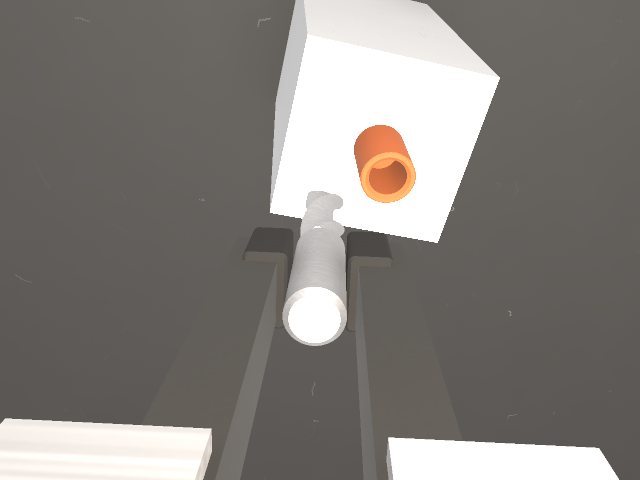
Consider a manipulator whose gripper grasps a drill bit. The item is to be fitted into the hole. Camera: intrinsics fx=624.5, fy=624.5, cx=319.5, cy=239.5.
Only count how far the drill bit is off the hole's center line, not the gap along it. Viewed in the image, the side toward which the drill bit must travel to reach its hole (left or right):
Right
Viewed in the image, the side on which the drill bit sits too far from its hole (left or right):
Left
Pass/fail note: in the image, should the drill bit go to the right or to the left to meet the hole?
To the right
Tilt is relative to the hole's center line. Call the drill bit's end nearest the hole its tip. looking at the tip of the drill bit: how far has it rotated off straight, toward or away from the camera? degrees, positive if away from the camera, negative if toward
+14°
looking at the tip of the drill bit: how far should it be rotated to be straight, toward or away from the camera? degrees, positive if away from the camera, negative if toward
-14°
